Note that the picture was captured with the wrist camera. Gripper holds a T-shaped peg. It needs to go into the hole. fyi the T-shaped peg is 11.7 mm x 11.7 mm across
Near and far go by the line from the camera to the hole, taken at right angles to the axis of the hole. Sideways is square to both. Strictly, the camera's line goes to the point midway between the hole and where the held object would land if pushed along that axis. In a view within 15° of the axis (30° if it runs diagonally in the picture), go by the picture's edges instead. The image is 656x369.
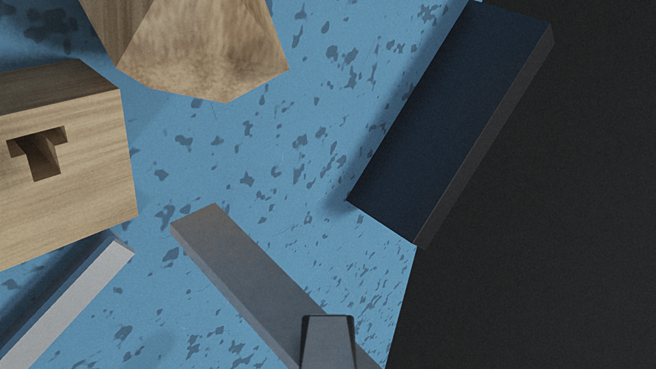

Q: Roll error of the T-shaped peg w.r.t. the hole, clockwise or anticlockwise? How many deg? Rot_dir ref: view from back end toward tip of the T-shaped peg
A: Anticlockwise, 2°
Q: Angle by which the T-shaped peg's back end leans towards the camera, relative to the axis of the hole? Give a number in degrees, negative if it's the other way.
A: -7
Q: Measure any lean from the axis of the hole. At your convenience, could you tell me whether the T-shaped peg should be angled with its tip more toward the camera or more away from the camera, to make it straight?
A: Away
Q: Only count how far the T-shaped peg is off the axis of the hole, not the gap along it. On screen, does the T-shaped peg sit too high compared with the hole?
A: Yes
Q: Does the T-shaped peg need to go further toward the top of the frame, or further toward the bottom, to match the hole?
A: Further toward the bottom
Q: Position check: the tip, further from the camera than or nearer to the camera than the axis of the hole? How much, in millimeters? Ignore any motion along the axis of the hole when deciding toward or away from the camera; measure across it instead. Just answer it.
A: Further, 12.5 mm
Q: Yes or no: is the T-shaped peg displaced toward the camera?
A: No
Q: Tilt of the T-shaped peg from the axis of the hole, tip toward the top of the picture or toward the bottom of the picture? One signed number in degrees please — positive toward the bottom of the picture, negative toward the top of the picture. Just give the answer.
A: -3
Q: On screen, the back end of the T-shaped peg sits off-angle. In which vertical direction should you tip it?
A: Up
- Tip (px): (191, 228)
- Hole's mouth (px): (42, 155)
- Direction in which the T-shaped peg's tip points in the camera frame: [-0.69, -0.56, 0.47]
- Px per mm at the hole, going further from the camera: 3.7
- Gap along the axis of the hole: 41.0 mm
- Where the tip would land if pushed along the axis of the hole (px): (110, 154)
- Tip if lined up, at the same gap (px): (118, 240)
